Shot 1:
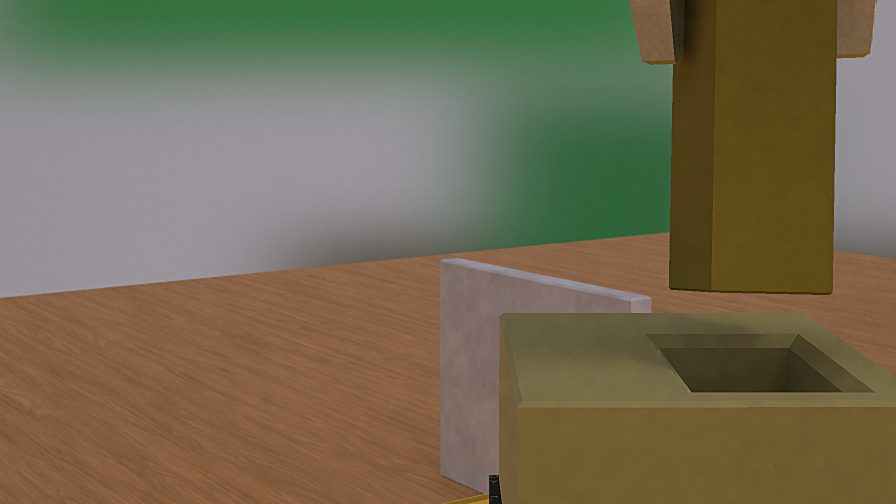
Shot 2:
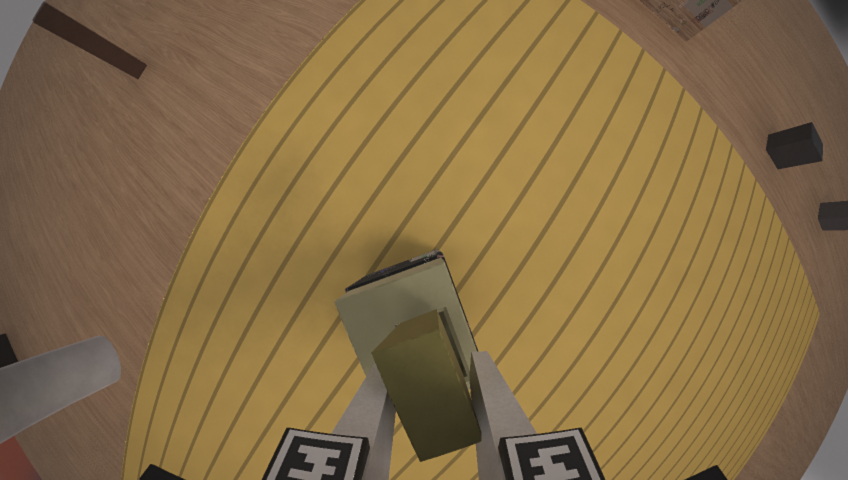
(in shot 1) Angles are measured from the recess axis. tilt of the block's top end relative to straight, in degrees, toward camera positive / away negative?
-9°

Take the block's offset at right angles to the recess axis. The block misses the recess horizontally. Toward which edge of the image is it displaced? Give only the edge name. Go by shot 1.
left

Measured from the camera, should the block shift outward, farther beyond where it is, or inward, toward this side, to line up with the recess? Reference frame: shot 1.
Inward
